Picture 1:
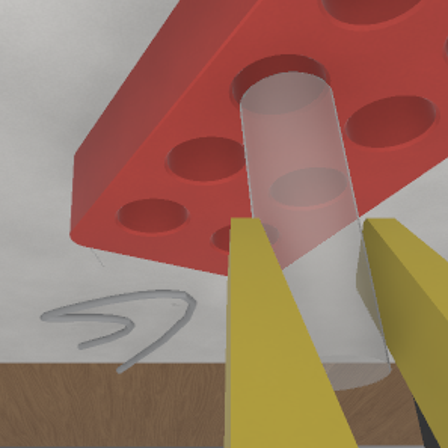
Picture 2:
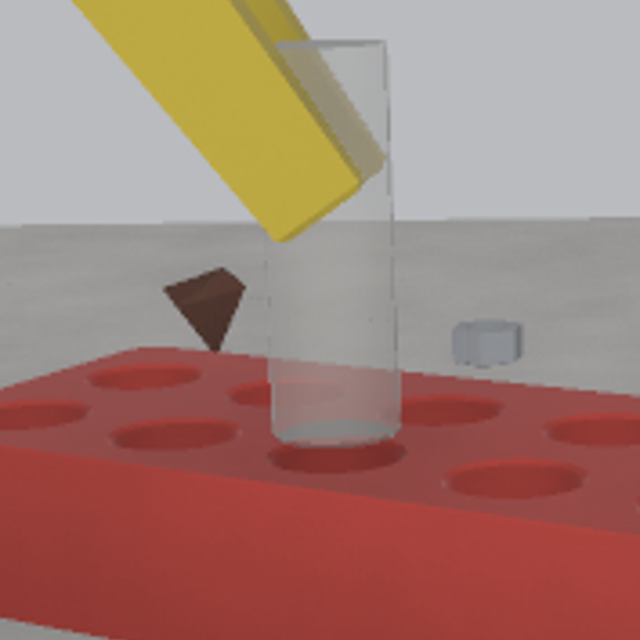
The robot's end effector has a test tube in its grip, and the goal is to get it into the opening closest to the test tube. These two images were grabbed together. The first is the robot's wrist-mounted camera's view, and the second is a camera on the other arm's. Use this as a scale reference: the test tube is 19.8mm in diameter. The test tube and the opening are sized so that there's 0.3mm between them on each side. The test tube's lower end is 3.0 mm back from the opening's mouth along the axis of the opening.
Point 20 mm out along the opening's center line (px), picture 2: (331, 327)
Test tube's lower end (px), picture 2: (336, 434)
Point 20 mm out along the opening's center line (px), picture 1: (291, 164)
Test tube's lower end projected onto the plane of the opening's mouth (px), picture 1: (283, 88)
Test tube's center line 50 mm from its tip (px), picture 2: (323, 110)
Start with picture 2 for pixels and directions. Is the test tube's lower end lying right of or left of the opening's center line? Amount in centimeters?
Right, 0.01 cm
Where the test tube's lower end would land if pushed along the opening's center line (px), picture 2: (337, 452)
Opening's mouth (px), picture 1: (279, 88)
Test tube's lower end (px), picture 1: (285, 99)
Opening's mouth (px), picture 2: (336, 454)
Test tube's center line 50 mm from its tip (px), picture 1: (320, 318)
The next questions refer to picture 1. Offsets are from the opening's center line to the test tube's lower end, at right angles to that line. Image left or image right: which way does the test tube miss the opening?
Image right
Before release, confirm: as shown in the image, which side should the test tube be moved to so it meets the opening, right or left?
Left
